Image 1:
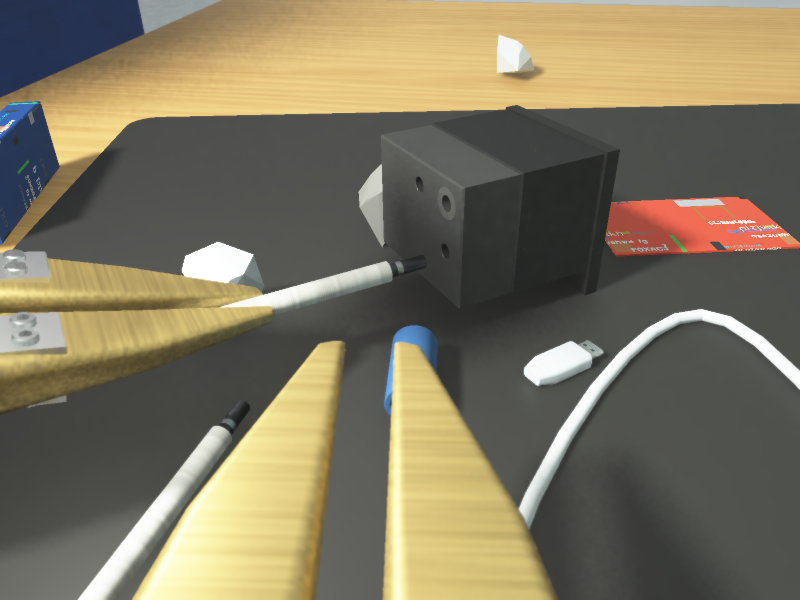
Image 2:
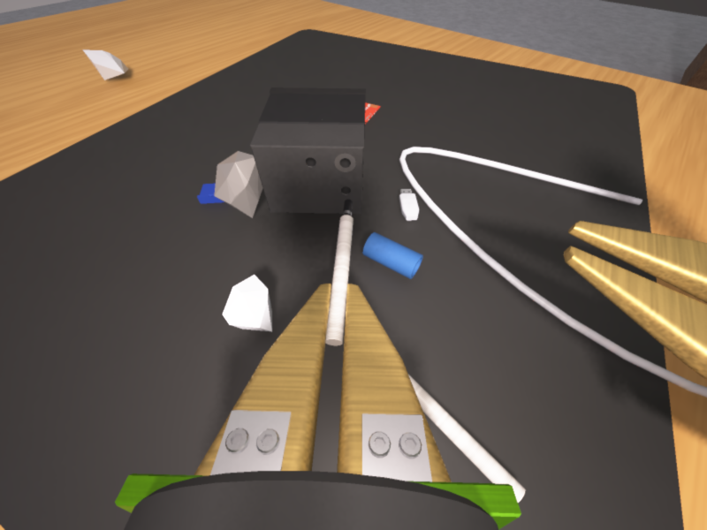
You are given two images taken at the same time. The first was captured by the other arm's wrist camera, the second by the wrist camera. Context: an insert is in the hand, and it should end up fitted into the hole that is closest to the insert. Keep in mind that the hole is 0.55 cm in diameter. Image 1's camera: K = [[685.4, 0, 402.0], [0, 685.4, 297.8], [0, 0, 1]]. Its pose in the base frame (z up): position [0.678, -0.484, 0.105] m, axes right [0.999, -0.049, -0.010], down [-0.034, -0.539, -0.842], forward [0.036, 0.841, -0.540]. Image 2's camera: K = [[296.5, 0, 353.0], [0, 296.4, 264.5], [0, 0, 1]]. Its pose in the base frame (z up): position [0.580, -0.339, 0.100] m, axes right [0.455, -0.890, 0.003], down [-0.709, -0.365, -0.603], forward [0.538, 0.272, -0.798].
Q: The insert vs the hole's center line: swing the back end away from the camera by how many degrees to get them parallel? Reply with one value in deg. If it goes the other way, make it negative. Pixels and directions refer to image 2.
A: -2
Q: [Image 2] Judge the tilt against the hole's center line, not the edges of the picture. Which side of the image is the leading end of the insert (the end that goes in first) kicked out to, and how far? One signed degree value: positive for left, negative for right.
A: -2°
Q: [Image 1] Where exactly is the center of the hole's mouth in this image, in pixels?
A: (445, 251)
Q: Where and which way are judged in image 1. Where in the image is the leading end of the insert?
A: (423, 261)
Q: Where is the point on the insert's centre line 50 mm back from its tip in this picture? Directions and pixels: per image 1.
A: (286, 300)
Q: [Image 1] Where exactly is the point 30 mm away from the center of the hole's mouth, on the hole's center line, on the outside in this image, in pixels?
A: (369, 272)
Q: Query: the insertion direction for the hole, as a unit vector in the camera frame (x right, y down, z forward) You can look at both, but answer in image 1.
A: [0.88, -0.27, 0.40]
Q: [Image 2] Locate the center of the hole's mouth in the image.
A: (345, 190)
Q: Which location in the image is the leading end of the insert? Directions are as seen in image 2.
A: (348, 202)
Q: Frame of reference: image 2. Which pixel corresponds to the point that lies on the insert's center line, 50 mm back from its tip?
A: (340, 275)
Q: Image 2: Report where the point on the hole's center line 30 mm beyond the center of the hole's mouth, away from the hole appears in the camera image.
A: (343, 227)
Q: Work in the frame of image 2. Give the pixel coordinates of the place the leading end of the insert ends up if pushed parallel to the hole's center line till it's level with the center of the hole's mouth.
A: (349, 191)
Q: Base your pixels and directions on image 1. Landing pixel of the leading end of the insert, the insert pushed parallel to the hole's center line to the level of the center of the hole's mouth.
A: (448, 254)
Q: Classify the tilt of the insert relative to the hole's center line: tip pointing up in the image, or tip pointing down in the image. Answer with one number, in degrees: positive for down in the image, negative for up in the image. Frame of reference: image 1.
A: 0
